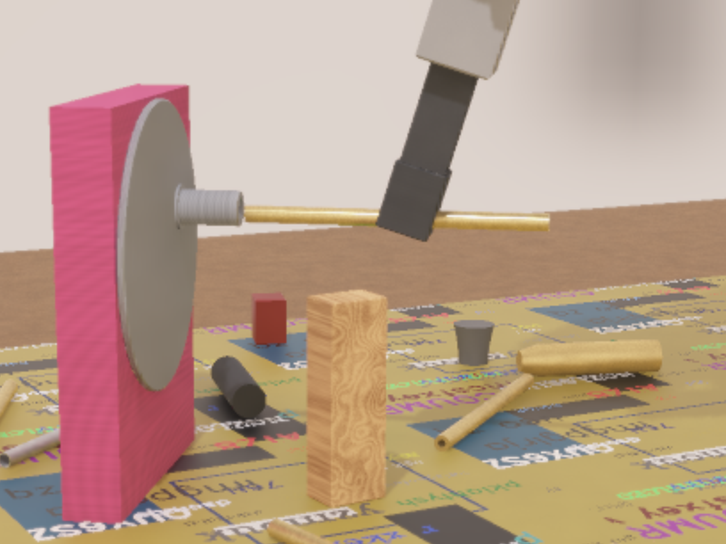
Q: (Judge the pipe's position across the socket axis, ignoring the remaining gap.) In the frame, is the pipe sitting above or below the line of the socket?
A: Below
